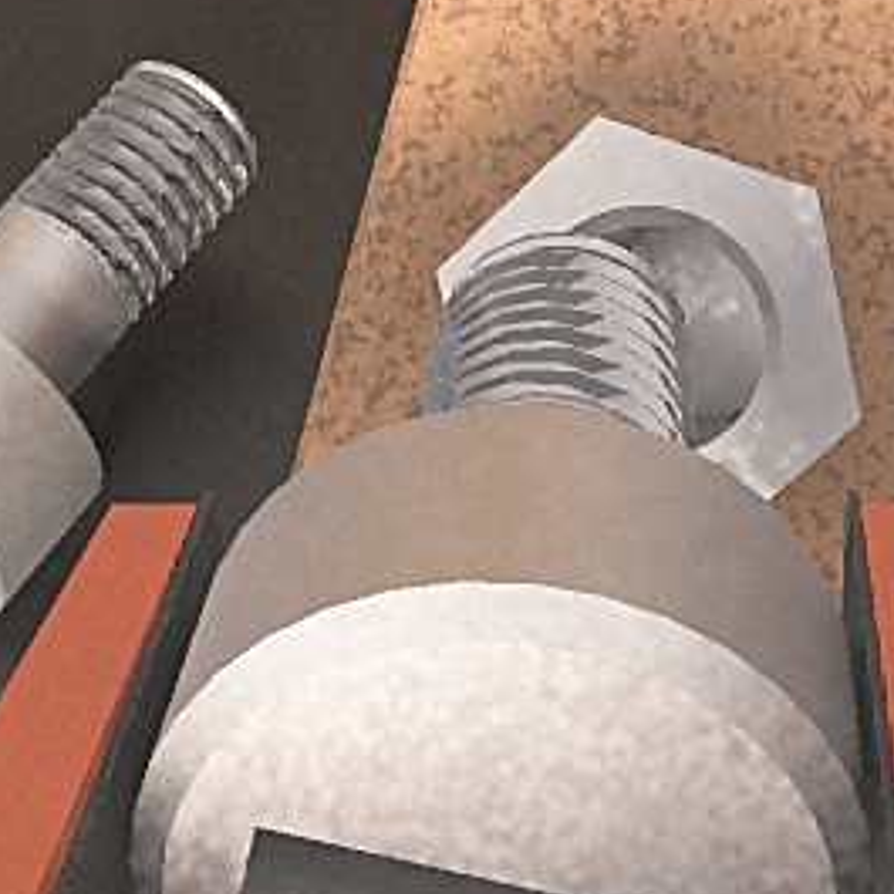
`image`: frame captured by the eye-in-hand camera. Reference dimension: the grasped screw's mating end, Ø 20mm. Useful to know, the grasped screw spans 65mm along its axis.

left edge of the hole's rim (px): (533,342)
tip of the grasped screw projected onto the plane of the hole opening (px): (654,310)
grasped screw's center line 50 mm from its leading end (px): (521,739)
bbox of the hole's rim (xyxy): [534, 226, 761, 460]
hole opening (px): (646,345)
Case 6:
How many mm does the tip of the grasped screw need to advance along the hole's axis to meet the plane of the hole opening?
Unclear from nearly end-on: probably 31 to 51 mm. A look from the side would settle it.
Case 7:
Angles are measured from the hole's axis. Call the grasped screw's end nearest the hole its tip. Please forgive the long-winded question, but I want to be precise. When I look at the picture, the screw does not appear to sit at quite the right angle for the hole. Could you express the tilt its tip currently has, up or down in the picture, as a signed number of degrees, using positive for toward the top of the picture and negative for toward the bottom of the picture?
+20°
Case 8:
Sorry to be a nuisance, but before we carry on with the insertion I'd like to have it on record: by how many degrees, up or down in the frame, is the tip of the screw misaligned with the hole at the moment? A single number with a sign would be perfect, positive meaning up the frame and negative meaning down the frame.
+20°
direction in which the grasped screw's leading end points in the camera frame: [0.00, -0.56, 0.83]
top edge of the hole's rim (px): (646,226)
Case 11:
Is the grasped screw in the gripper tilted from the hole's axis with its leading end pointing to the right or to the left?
left
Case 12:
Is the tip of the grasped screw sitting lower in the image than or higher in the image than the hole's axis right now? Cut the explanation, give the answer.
higher
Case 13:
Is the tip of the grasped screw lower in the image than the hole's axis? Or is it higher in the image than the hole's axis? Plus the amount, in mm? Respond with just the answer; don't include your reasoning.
higher, 3.1 mm
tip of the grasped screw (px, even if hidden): (565,348)
